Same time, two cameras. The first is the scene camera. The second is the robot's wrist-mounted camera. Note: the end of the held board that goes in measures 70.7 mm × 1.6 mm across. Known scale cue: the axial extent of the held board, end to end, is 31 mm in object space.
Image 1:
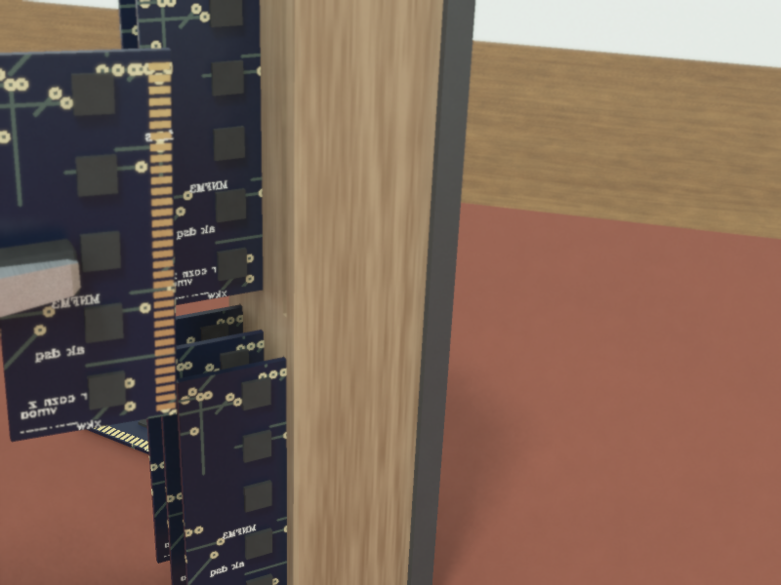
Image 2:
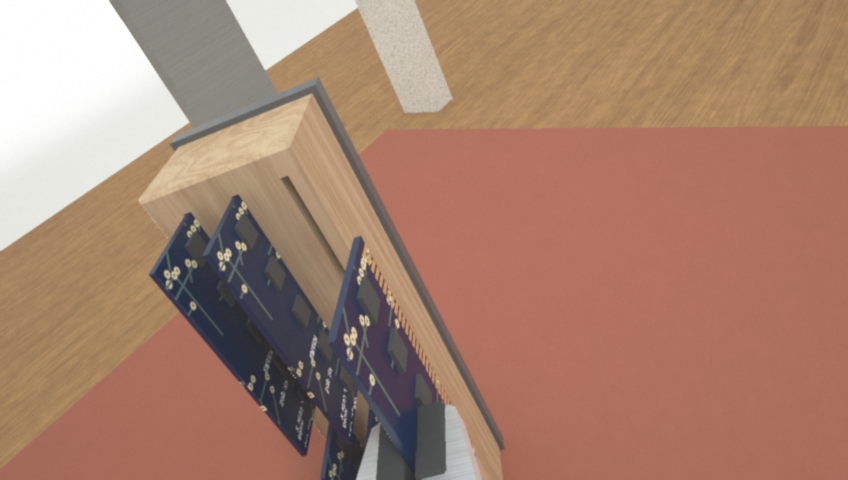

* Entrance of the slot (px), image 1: (284, 161)
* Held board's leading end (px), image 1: (173, 244)
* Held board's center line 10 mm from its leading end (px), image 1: (117, 250)
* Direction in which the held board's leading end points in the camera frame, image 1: [0.90, -0.12, 0.41]
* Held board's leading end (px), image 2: (422, 355)
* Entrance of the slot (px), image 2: (348, 282)
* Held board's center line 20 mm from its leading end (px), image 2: (417, 424)
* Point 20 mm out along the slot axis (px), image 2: (339, 333)
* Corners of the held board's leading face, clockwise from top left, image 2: (356, 242), (363, 240), (473, 443), (467, 444)
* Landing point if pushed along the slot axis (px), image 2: (422, 276)
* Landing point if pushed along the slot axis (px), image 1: (323, 221)
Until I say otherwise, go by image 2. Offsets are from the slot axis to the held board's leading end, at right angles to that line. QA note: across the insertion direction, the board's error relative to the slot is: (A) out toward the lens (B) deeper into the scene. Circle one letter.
A
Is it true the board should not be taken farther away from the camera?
No
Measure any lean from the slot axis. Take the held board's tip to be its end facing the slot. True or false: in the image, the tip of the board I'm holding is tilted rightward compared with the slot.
True
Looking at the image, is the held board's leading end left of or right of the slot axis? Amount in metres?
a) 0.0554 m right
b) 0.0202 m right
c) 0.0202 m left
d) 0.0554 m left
b
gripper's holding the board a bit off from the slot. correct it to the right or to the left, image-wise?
to the left
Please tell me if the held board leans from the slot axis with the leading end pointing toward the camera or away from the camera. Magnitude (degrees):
1° away
